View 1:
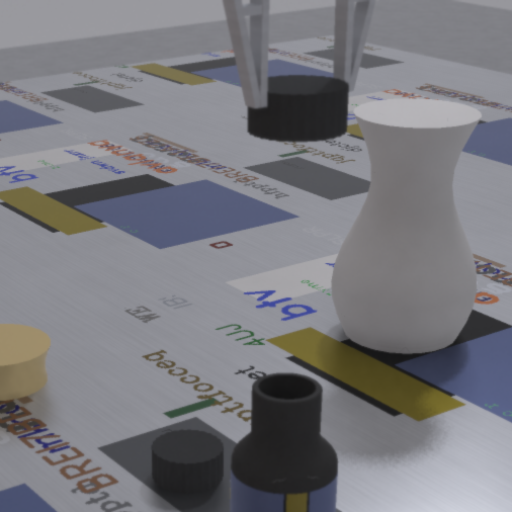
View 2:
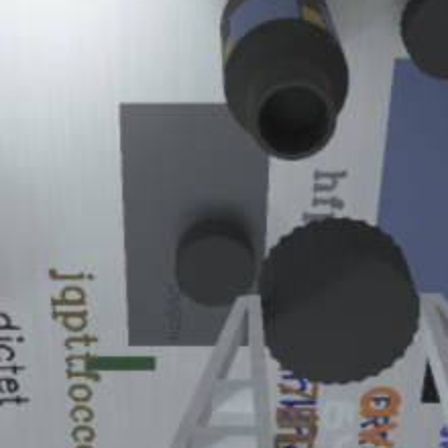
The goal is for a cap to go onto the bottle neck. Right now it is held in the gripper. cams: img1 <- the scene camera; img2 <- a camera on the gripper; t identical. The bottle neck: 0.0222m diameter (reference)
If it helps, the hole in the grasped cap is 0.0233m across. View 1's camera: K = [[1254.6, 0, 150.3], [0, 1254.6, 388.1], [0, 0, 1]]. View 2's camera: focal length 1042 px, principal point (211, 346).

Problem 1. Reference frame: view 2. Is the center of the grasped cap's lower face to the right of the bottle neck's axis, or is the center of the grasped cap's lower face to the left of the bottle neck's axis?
Right
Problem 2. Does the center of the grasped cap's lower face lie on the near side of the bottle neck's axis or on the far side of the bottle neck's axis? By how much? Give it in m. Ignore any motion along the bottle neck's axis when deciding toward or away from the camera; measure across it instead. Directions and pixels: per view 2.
Near side, 0.0009 m
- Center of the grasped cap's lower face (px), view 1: (296, 130)
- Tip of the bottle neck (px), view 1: (287, 386)
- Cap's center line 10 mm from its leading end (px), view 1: (297, 95)
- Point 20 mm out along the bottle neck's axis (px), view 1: (289, 328)
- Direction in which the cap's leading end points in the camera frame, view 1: [0.02, 0.91, 0.42]
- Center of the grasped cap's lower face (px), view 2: (332, 283)
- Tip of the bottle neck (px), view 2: (293, 121)
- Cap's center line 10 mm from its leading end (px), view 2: (338, 312)
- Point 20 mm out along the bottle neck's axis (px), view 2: (300, 153)
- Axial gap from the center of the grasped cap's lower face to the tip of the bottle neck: 0.0817 m
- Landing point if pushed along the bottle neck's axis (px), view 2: (297, 116)
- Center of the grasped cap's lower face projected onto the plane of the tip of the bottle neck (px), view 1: (287, 389)
